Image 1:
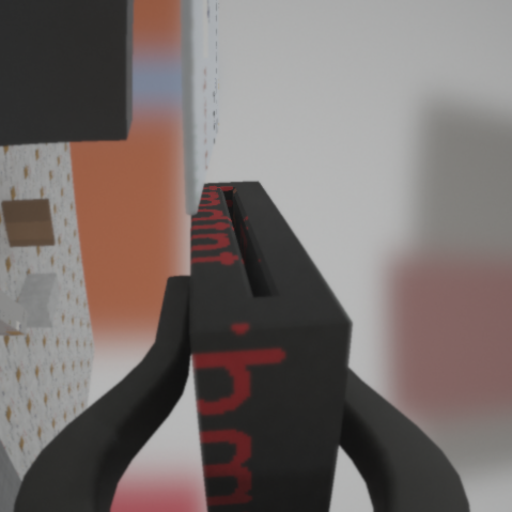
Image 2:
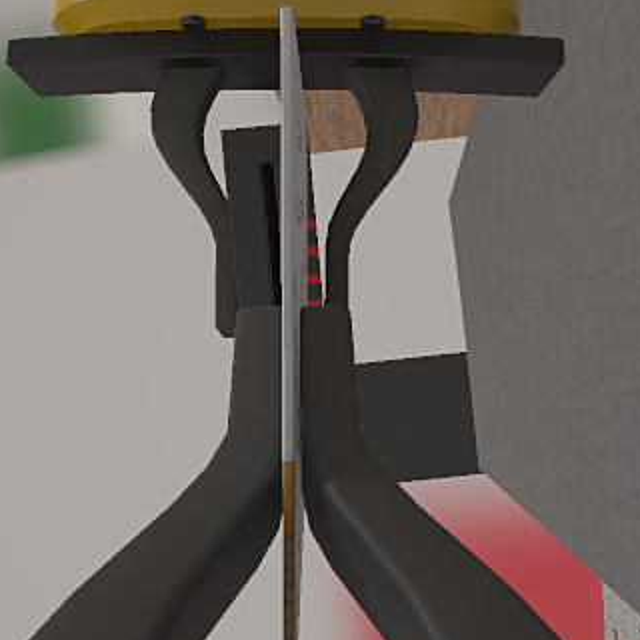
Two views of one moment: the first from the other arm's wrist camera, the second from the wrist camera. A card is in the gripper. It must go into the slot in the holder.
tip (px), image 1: [208, 154]
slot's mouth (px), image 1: [239, 222]
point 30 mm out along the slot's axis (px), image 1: [234, 28]
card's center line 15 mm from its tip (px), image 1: [207, 46]
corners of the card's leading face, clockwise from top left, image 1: [213, 128], [218, 128], [197, 210], [187, 210]
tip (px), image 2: [304, 291]
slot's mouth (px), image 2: [281, 316]
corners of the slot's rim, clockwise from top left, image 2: [261, 165], [273, 164], [300, 459], [289, 460]
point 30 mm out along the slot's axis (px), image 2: [279, 349]
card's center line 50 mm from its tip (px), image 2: [298, 325]
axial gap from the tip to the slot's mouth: 12 mm
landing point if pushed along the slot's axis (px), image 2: [303, 282]
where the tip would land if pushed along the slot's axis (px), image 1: [212, 234]
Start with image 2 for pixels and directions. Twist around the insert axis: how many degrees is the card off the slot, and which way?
5°, clockwise
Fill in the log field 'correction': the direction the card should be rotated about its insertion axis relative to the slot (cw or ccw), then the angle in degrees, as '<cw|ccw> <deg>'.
ccw 5
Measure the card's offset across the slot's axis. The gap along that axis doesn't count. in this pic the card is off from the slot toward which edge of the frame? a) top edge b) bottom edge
a
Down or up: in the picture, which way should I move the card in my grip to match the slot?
down
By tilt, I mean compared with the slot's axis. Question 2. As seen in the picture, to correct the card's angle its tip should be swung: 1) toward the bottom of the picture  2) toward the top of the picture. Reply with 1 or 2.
2
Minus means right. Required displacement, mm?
4 mm
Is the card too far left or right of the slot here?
right
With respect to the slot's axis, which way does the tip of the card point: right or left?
right
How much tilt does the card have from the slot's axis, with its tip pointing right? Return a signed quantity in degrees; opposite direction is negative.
2
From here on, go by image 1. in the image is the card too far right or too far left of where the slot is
too far left
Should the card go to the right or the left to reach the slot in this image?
The right
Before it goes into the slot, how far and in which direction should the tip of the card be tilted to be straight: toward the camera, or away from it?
3° toward the camera
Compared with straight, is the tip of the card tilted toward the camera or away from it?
The tip is tilted 3° away from the camera.
